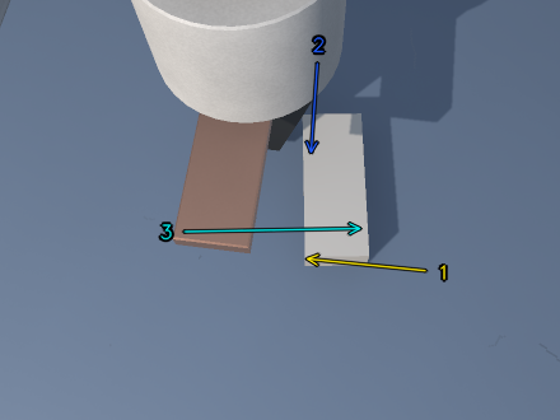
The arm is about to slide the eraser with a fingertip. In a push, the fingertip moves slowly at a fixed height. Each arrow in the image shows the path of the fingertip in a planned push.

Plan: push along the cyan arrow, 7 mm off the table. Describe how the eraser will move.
It slides, and turns counterclockwise by about 45° (seen from above).

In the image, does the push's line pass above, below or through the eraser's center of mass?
Below it

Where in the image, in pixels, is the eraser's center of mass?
(333, 188)

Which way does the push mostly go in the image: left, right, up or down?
right

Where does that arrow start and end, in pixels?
From (184, 231) to (359, 228)
